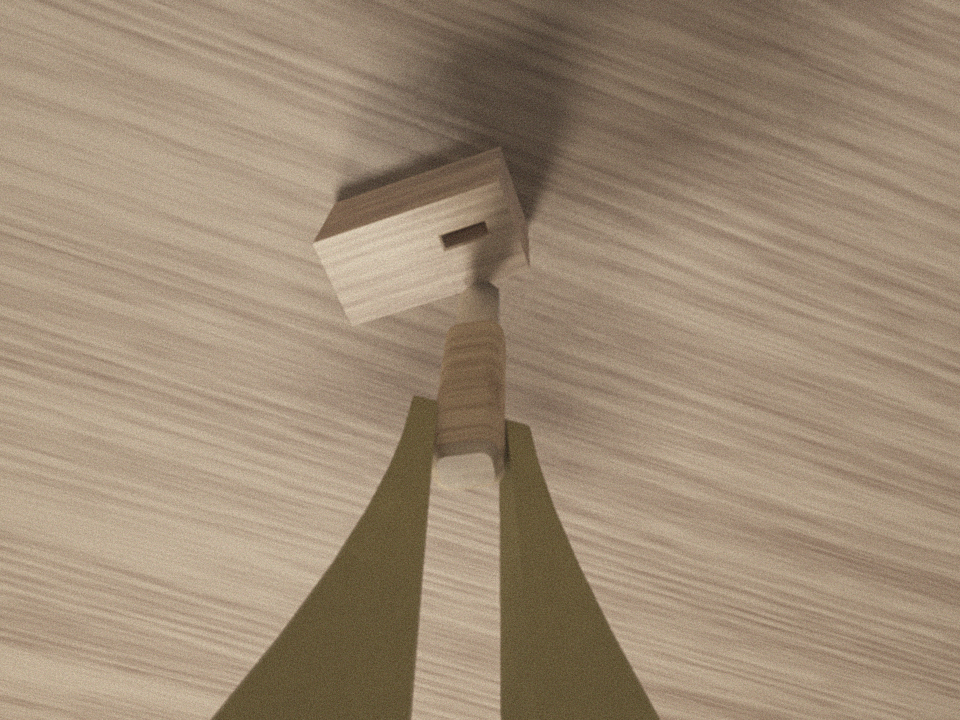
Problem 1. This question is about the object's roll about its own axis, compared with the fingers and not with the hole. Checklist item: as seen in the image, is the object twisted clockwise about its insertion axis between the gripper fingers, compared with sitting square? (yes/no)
No
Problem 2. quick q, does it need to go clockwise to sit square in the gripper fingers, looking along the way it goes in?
yes
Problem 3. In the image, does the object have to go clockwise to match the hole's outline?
No.
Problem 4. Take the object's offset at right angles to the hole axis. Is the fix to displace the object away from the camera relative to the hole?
No
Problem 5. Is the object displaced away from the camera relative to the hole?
Yes
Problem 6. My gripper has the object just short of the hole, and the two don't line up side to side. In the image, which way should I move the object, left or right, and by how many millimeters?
Left, 6 mm
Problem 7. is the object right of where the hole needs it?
yes
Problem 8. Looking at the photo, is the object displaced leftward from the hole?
No
